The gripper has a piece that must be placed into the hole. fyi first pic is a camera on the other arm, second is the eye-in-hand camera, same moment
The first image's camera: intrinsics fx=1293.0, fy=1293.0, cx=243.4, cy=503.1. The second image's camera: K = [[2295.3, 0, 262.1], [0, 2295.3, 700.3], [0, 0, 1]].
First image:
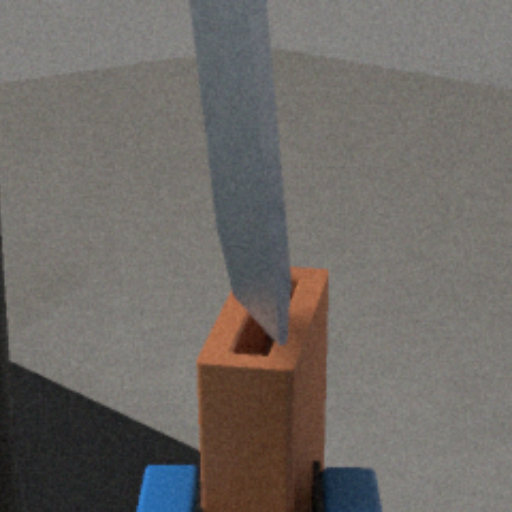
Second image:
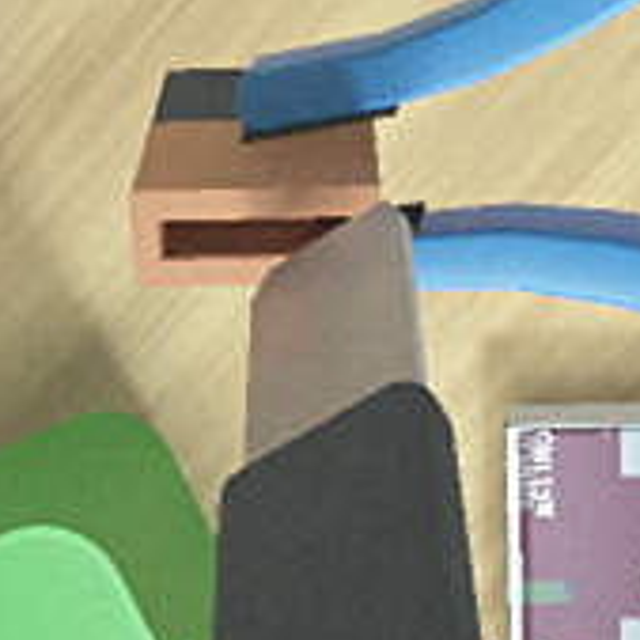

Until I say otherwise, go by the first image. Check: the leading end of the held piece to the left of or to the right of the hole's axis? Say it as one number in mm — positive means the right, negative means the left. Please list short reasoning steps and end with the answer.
Tip at (259, 318), hole at (267, 313)
Gap along the axis ≈ 3.1 mm
Pushed straight in, it lands at (259, 343)
Its miss has a component of 7.9 px to the left
Scale that way ≈ 8.58 px/mm
Offset = 7.9 / 8.58 = 0.9 mm
Final answer: -0.9
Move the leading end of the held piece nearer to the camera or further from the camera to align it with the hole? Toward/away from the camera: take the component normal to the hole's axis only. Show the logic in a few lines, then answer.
The first image: tip at (259, 318), hole at (267, 313)
The second image: tip at (328, 237), hole at (255, 237)
Let g be the gap along the axis, d the offset away from the first image's camera, and s the offset to the right in the first image
s ≈ -0.9 mm
In the first image it looks -0.6 mm out along the axis: 0.91 g + 0.42 d = -0.6
In the second image it looks 8.1 mm across the axis (right is positive): -0.95 d - 0.31 s = 8.1
Solving: g = 3.1 mm, d = -8.2 mm
Final answer: further
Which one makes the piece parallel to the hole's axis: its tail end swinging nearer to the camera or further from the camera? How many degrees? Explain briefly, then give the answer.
If it were straight, the piece would be seen about 65° from end-on
It's seen about 65° from end-on
Its tail end leans 65 - 65 = 0°
Final answer: 0°
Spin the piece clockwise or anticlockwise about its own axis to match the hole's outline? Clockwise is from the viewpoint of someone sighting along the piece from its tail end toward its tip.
clockwise
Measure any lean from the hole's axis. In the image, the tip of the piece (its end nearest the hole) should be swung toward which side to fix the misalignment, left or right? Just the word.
left
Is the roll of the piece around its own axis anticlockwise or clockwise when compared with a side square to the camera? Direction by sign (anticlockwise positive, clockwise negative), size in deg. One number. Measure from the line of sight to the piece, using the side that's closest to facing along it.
17
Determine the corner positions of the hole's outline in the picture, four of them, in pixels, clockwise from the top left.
(266, 276), (298, 278), (268, 354), (231, 351)
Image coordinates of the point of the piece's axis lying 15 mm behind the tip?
(245, 189)
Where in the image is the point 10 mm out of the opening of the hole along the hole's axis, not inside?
(266, 233)
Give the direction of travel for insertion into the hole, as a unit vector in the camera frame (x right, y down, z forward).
[0.01, 0.84, 0.55]
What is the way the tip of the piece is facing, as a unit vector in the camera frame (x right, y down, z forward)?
[0.10, 0.84, 0.54]
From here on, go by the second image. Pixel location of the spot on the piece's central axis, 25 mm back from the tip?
(331, 324)
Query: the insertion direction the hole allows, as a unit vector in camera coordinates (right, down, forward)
[0.02, -0.45, 0.89]
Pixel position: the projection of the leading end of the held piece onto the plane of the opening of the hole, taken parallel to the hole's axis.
(328, 230)
